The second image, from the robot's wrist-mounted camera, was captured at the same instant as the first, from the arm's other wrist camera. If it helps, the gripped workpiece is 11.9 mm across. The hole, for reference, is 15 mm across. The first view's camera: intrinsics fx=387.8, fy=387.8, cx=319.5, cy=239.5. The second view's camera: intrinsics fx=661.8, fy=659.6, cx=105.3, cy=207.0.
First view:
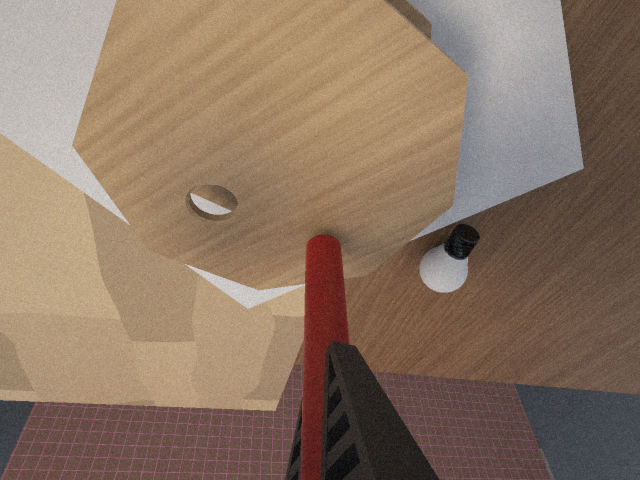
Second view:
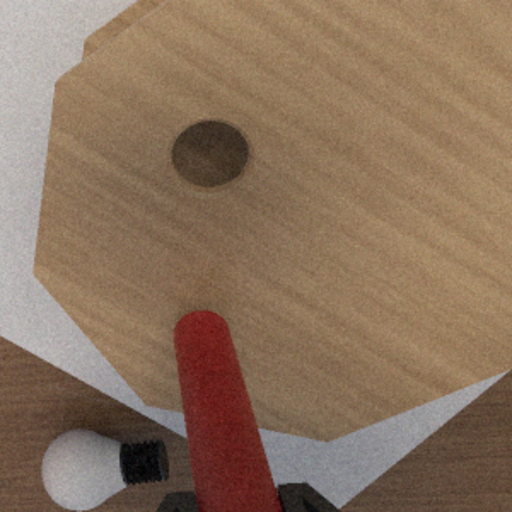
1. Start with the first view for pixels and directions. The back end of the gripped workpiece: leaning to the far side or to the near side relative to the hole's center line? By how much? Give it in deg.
near side, 7°

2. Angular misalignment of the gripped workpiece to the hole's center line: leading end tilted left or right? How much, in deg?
right, 3°

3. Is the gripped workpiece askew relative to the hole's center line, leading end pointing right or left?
right

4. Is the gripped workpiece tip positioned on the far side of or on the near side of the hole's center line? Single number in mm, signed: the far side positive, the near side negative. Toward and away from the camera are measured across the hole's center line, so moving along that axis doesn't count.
12.0

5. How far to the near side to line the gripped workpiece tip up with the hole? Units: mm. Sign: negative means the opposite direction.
12.0

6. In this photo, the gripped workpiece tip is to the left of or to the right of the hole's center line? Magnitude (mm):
right, 35.9 mm

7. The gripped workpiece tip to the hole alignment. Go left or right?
left
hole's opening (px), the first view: (213, 205)
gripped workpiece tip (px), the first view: (323, 248)
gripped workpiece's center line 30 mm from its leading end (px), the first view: (325, 318)
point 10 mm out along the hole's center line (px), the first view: (208, 228)
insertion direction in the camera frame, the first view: [-0.05, -0.72, 0.69]
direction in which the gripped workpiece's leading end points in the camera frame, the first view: [-0.01, -0.63, 0.78]
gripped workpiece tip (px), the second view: (201, 334)
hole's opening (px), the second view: (210, 159)
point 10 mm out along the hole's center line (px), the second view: (211, 180)
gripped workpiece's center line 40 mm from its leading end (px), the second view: (231, 475)
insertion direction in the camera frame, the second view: [0.12, -0.44, 0.89]
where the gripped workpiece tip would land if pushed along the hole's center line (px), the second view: (201, 322)
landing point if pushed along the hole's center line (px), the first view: (322, 239)
